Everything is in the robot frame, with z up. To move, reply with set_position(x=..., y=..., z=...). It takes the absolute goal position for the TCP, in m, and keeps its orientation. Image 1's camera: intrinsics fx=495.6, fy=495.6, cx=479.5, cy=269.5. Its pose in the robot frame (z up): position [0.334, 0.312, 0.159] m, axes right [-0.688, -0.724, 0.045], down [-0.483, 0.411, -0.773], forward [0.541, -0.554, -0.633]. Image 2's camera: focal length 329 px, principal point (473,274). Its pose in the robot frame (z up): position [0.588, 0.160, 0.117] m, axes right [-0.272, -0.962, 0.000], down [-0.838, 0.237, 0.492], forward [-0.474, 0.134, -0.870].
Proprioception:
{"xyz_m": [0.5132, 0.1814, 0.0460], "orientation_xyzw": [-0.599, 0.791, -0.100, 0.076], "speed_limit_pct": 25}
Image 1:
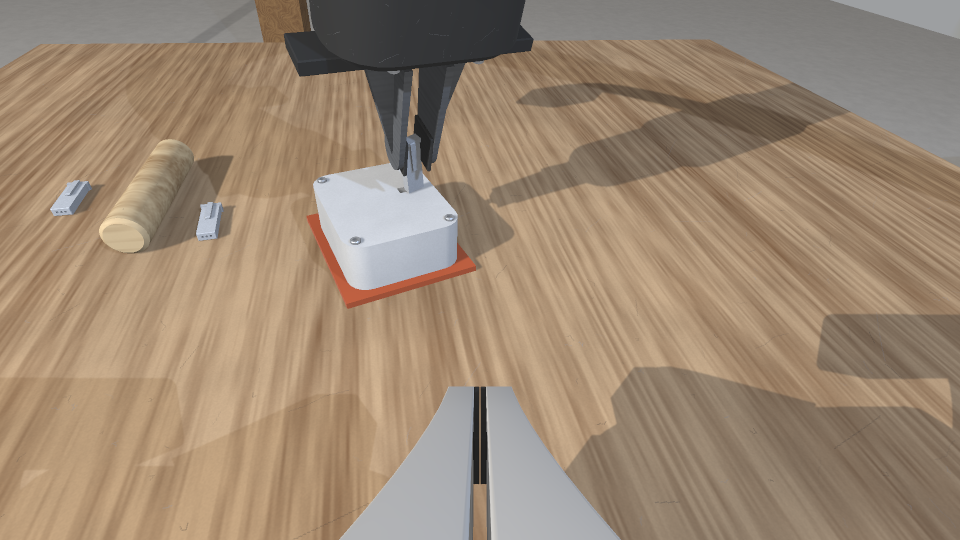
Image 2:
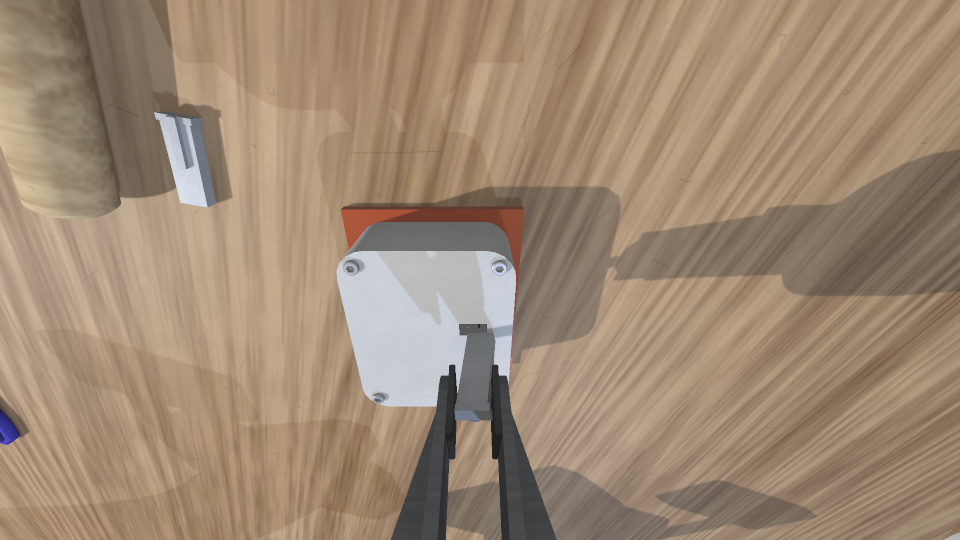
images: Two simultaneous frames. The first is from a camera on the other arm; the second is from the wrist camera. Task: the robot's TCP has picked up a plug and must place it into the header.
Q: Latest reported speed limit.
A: 25%
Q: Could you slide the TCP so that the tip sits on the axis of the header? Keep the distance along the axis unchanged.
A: set_position(x=0.5162, y=0.1836, z=0.0460)
